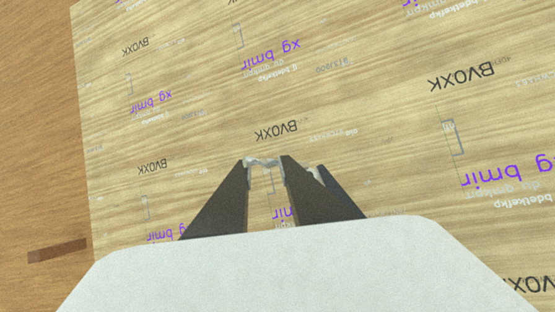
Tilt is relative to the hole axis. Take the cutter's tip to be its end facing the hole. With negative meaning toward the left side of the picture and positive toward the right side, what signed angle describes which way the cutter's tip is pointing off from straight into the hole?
+24°
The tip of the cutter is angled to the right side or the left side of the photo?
It is angled to the right side.
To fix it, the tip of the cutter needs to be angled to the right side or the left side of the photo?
It needs to be angled to the left side.
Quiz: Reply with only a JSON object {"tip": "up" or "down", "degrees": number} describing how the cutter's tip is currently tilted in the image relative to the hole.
{"tip": "up", "degrees": 2}
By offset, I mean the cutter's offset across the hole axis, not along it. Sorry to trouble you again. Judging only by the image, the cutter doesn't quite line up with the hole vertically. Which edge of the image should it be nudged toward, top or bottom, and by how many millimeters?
Bottom, 8 mm
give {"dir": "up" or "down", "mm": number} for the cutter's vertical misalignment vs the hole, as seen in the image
{"dir": "up", "mm": 8}
